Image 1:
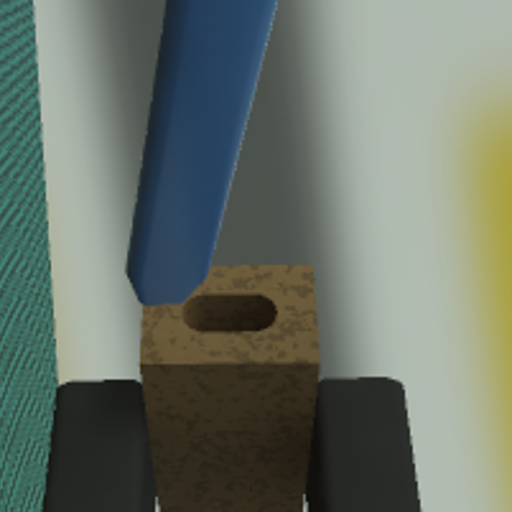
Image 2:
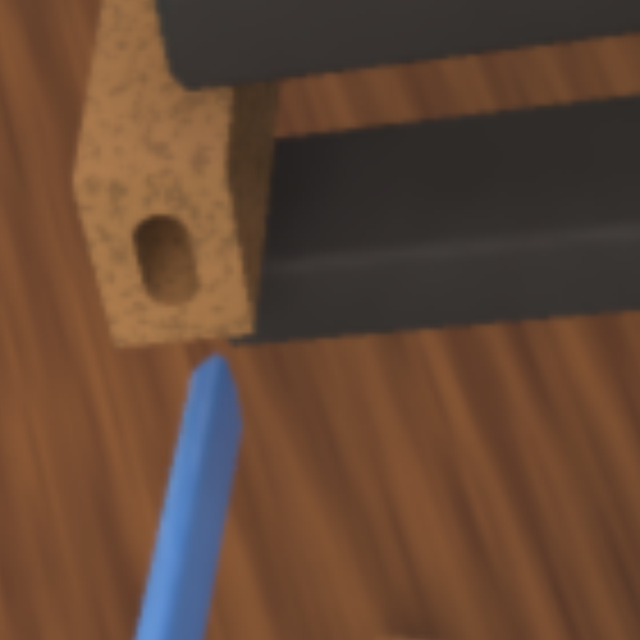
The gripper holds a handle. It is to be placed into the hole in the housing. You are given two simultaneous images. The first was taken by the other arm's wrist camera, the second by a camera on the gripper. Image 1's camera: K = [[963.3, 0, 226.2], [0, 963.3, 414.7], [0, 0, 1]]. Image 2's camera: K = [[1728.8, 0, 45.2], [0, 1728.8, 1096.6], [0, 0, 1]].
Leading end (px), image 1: (161, 297)
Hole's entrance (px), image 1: (229, 312)
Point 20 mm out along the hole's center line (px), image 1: (227, 170)
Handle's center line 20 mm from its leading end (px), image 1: (194, 138)
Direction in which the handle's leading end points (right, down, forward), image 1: [-0.19, 0.56, 0.81]
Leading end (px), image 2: (222, 377)
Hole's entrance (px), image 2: (166, 261)
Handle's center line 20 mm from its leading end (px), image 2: (195, 511)
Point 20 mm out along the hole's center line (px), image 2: (144, 424)
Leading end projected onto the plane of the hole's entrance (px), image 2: (229, 312)
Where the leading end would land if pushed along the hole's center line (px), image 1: (166, 349)
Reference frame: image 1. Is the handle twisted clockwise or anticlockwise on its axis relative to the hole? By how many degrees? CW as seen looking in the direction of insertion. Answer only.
11.7° anticlockwise
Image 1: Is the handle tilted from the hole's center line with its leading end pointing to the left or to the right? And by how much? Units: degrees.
11.3° left
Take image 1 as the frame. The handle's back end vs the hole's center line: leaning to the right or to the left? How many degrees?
11.3° right
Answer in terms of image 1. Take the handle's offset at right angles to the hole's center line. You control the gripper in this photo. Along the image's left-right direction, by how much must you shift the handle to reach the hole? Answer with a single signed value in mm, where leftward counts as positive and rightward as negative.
-7.0 mm
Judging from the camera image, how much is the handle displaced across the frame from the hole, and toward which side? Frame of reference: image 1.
7.0 mm toward the left
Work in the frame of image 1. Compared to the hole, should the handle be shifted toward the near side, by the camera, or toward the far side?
Toward the far side, 4.7 mm.
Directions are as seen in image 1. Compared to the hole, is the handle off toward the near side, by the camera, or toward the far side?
Toward the near side, 4.7 mm.
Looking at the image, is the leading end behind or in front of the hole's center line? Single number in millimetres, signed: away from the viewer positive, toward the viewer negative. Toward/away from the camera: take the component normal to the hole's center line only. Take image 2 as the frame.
5.1
